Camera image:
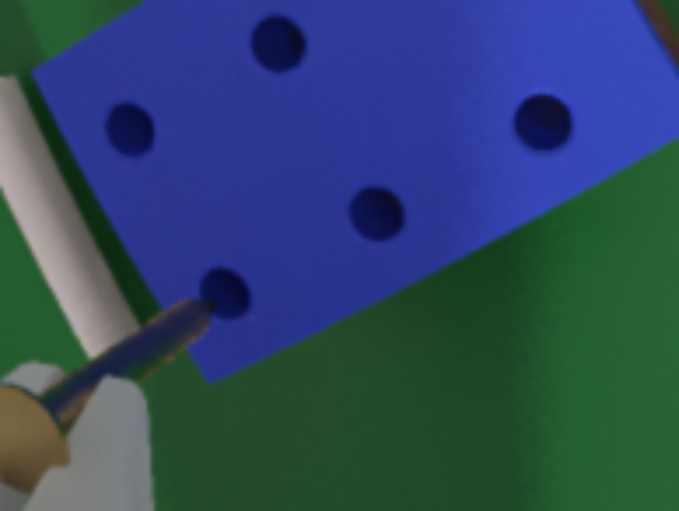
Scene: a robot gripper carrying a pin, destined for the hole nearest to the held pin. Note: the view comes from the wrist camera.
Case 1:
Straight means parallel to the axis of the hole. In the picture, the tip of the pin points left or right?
right
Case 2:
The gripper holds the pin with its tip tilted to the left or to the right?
The tip is tilted to the right.
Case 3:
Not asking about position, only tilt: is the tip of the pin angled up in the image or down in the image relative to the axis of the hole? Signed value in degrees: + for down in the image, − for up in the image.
+1
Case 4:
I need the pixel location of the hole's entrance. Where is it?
[222, 295]
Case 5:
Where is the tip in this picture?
[214, 301]
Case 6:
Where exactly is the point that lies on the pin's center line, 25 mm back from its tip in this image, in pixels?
[142, 352]
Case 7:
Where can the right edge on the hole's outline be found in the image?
[248, 298]
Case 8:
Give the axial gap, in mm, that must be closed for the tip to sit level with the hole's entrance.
3.1 mm
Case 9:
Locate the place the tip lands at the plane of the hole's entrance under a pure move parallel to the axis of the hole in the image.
[221, 295]
